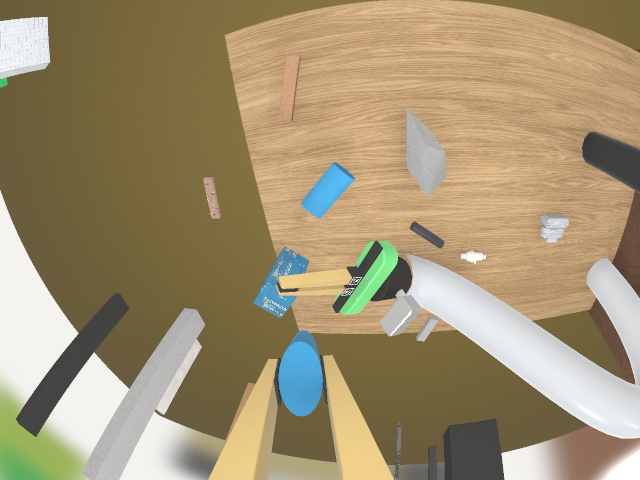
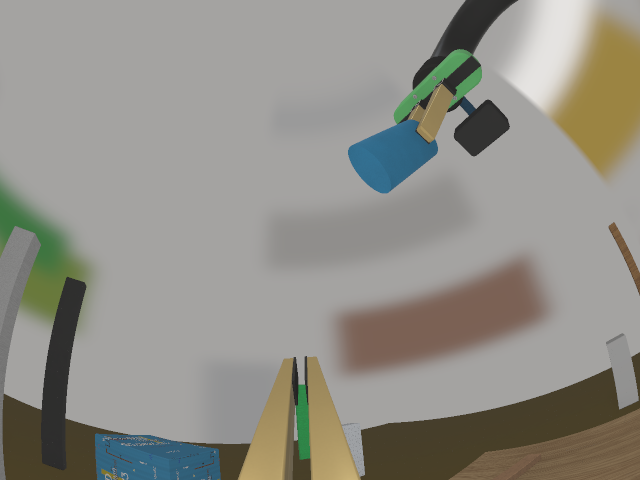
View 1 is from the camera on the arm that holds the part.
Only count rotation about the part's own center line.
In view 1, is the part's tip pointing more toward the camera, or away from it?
away

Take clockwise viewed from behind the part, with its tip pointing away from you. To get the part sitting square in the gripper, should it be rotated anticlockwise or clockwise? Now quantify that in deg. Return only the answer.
4° anticlockwise

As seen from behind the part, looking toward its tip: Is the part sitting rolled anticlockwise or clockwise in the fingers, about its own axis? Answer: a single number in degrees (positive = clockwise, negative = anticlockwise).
4
